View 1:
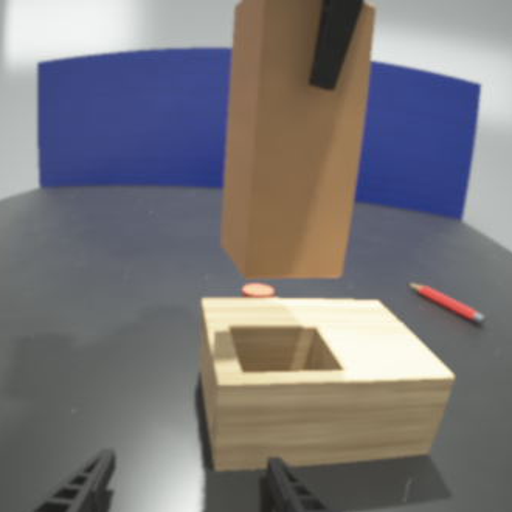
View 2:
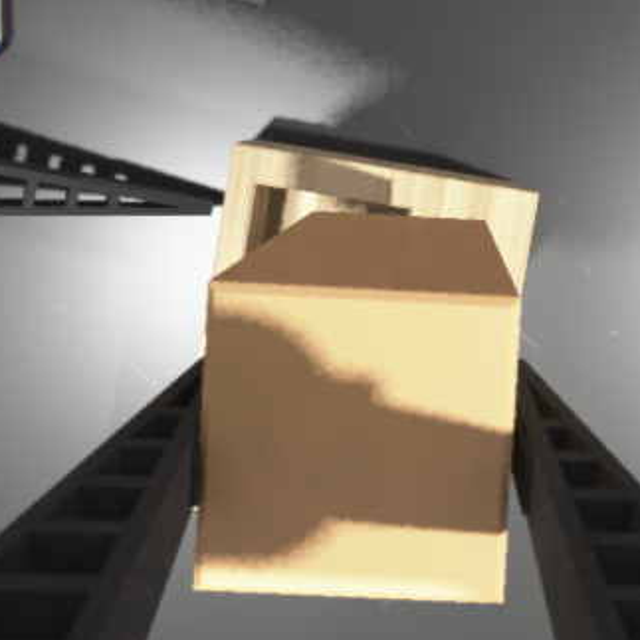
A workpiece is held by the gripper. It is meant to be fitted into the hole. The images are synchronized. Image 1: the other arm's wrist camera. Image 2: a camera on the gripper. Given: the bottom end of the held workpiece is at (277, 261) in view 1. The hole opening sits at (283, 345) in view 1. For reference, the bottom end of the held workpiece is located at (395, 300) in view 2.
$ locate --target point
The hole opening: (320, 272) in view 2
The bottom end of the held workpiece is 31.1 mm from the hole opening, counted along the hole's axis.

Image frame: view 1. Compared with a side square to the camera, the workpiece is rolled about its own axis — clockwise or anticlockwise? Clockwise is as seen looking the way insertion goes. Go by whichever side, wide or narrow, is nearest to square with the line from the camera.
Anticlockwise
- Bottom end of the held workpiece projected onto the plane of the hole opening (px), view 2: (393, 279)
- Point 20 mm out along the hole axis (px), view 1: (288, 301)
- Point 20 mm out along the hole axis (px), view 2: (315, 284)
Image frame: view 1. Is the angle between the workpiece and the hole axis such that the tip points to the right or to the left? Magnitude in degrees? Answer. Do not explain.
Left, 1 deg
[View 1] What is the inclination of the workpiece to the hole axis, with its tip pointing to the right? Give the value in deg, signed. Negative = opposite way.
-1
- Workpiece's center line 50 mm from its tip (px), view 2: (382, 345)
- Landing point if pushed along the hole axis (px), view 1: (271, 326)
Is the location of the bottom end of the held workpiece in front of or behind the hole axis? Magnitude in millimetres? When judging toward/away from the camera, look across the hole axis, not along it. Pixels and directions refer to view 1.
Behind, 18.7 mm
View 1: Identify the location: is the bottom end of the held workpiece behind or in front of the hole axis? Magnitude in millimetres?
Behind, 18.7 mm
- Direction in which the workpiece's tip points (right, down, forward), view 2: [-0.02, -0.04, 1.00]
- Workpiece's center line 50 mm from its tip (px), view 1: (289, 145)
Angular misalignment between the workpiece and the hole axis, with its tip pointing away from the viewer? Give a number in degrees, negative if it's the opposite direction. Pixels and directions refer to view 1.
3
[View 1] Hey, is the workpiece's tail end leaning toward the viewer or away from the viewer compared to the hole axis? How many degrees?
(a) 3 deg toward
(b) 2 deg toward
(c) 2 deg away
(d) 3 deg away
a
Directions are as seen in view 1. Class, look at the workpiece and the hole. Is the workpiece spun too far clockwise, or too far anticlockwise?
anticlockwise
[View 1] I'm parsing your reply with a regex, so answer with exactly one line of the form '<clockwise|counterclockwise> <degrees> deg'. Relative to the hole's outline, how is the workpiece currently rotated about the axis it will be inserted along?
counterclockwise 6 deg
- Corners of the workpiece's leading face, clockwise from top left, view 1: (223, 247), (302, 247), (337, 277), (246, 279)
